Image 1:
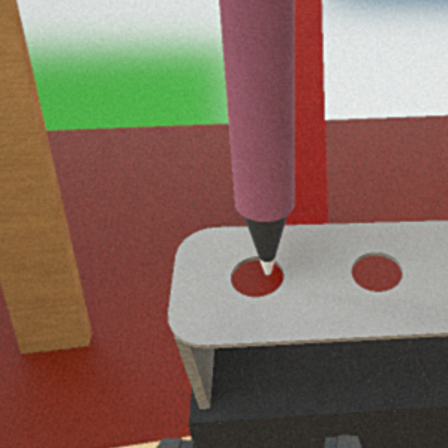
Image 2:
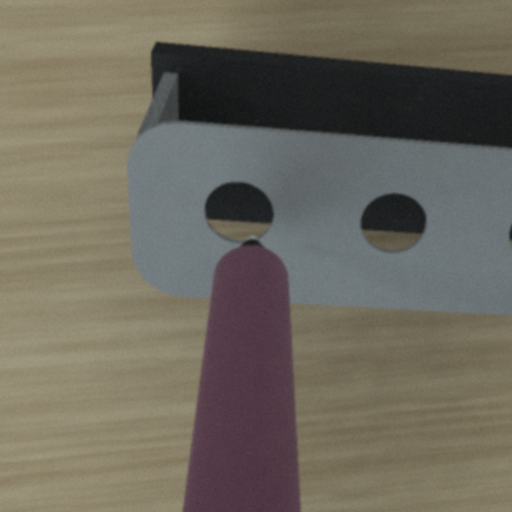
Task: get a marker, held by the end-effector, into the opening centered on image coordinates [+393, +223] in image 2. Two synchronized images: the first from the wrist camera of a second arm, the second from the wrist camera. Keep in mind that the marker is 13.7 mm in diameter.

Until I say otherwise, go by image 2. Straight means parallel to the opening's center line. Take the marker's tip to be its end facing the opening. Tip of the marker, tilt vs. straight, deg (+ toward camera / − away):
-8°
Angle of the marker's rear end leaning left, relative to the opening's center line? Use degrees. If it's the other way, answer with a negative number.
-3
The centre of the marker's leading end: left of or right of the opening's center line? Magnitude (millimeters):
Left, 29.3 mm
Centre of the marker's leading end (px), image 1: [267, 273]
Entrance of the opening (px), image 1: [377, 271]
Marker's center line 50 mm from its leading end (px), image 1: [260, 93]
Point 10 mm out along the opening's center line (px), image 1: [379, 247]
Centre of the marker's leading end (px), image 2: [252, 238]
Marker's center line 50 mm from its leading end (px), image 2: [248, 347]
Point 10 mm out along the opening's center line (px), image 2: [396, 246]
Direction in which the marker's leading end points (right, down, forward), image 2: [-0.16, -0.44, 0.89]
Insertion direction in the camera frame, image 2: [-0.10, -0.55, 0.83]
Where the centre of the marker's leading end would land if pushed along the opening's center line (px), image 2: [254, 227]
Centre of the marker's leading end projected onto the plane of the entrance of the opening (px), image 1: [269, 284]
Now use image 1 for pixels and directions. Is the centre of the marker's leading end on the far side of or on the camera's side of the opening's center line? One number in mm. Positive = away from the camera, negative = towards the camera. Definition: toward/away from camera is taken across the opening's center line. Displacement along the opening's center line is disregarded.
-4.2
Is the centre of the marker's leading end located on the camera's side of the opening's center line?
Yes
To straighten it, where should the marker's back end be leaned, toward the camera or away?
It should be leaned toward the camera.
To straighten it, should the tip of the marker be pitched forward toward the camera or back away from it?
The tip should be pitched back away from the camera.
